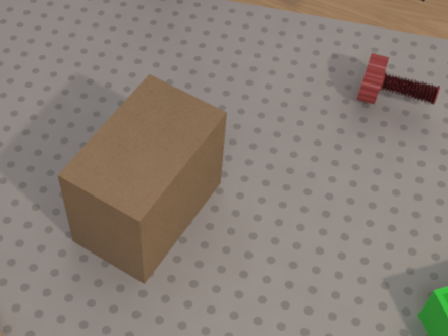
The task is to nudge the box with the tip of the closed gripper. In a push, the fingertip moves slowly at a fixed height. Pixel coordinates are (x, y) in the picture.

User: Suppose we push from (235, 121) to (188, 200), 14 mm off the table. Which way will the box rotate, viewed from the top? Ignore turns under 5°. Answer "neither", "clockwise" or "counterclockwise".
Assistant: clockwise
